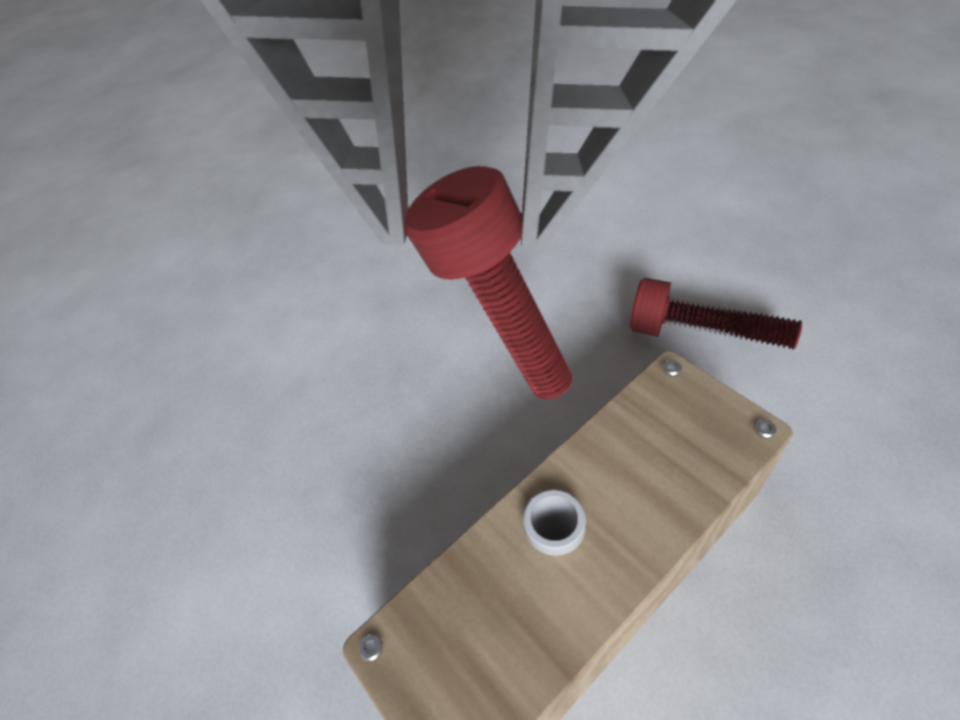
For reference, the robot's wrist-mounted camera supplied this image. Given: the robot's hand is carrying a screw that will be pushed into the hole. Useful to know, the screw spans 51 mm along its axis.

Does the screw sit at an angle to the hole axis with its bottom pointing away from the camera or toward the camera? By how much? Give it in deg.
toward, 5 degrees

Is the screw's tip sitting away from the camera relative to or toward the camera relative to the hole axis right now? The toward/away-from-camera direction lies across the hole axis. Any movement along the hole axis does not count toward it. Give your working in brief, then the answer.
Bottom at (552, 383), hole at (554, 517)
Gap along the axis ≈ 17.1 mm
Pushed straight in, it lands at (554, 423)
Its miss has a component of 94.4 px away from the camera
Scale that way ≈ 3.86 px/mm
Offset = 94.4 / 3.86 = 24.5 mm
So: away

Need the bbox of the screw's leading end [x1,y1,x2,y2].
[532, 366, 572, 400]

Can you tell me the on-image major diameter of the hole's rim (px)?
48 px

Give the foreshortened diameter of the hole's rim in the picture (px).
45 px

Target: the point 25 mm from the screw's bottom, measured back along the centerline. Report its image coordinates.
(509, 305)

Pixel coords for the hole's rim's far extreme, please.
(553, 495)

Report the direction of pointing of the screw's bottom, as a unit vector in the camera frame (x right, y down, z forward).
[0.42, 0.64, 0.65]

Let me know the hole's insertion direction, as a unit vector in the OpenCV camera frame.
[0.13, 0.61, 0.78]

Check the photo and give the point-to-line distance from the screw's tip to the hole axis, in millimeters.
24.5 mm

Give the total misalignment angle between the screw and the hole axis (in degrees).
18 degrees
